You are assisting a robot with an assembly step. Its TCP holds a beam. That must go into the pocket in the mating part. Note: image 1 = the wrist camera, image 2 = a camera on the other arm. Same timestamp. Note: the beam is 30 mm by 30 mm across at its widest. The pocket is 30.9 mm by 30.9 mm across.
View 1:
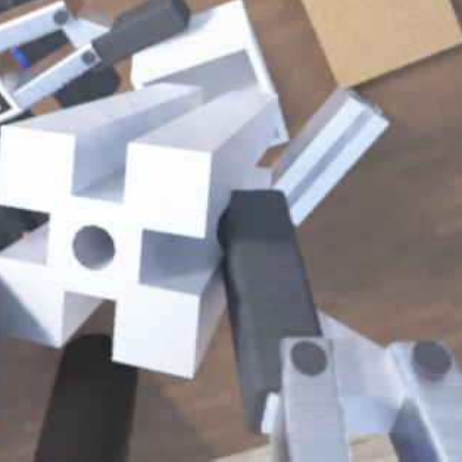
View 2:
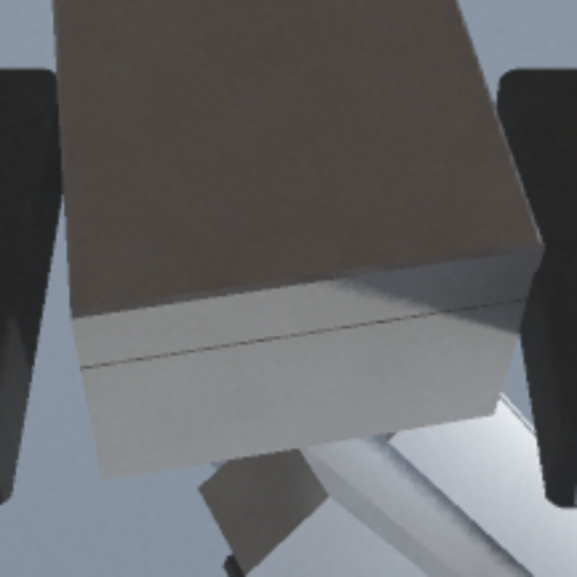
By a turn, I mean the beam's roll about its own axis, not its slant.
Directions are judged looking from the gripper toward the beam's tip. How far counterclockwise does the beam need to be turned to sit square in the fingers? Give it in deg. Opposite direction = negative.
5.0
